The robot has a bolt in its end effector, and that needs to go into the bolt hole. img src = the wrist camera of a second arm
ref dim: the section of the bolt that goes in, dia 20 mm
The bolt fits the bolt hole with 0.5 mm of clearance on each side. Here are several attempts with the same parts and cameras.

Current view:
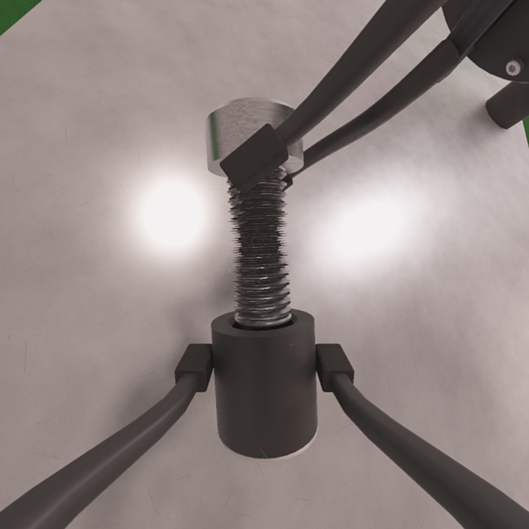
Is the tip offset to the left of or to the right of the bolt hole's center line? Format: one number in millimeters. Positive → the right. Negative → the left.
0.2

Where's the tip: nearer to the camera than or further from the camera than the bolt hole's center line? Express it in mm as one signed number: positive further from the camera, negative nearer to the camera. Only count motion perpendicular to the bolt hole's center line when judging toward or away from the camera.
-0.4

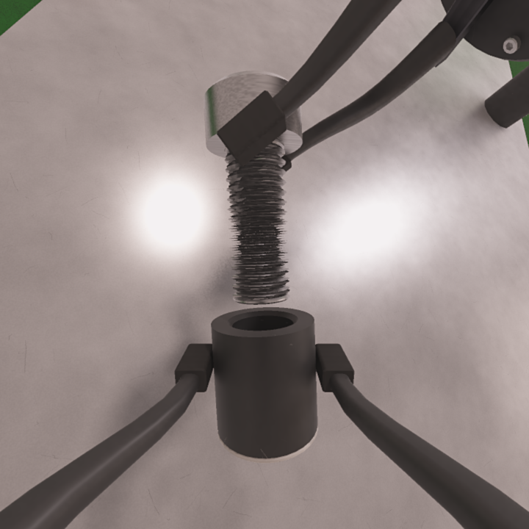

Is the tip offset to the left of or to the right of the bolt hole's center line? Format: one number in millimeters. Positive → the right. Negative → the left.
0.0

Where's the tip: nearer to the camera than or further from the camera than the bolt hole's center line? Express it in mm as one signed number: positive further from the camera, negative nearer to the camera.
0.0

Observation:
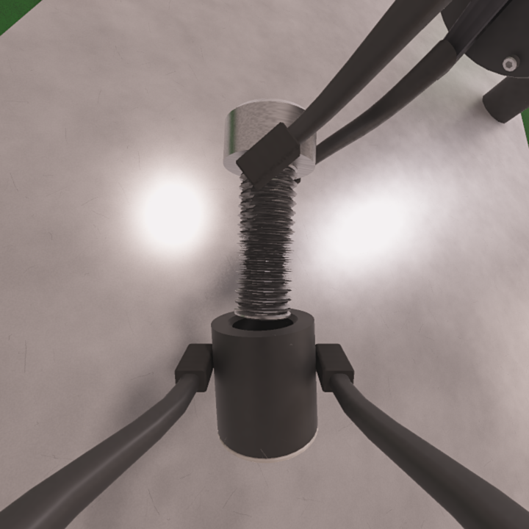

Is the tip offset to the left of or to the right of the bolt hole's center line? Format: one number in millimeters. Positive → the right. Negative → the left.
0.0

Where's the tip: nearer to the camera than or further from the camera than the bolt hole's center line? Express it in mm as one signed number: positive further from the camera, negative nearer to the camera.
-0.1

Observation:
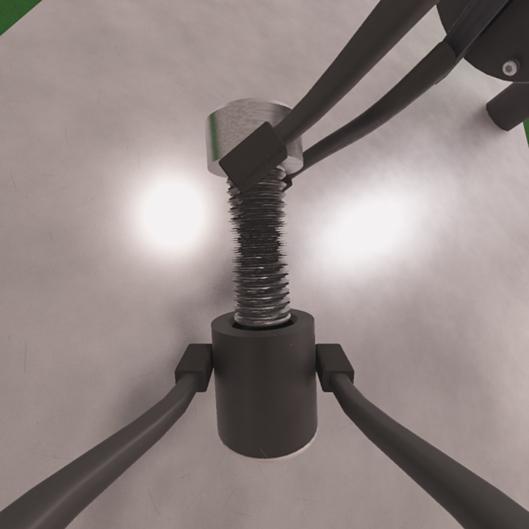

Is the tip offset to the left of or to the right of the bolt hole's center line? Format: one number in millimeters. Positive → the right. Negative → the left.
0.0

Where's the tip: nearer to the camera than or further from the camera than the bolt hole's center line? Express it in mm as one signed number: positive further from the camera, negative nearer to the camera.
0.0

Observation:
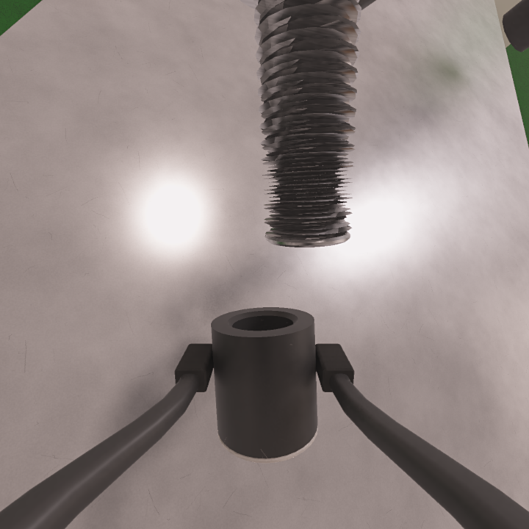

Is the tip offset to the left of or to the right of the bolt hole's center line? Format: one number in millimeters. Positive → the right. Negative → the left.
13.1

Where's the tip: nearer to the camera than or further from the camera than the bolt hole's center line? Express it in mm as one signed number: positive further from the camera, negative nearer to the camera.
-28.0

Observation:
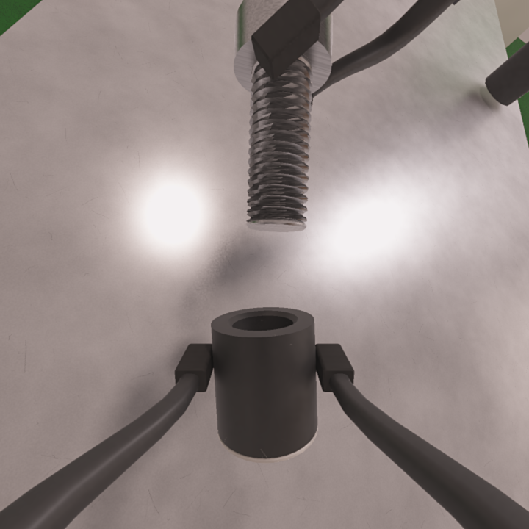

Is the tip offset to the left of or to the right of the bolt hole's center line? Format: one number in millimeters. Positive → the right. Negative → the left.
5.9

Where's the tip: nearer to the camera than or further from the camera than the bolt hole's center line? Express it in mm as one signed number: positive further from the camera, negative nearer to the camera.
-3.5

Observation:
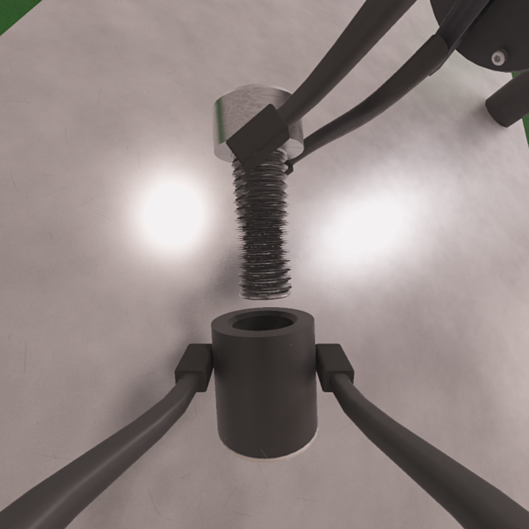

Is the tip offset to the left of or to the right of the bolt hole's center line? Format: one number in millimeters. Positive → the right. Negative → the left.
1.4

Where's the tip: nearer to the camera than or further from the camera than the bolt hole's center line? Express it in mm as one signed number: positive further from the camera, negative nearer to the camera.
6.3

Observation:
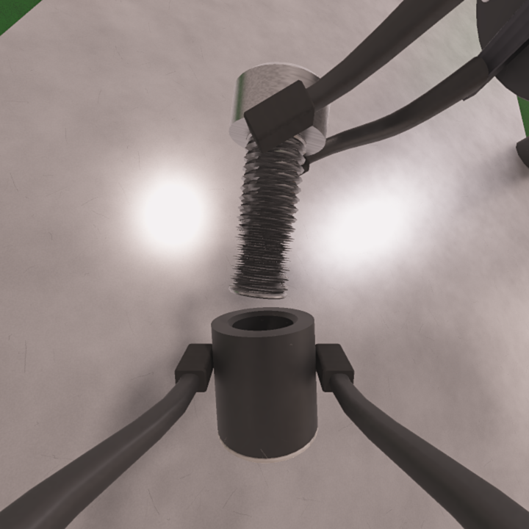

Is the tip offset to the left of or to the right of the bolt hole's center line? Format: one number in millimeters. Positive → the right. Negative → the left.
-1.3

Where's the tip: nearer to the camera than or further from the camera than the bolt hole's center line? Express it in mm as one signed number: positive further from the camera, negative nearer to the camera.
-2.8
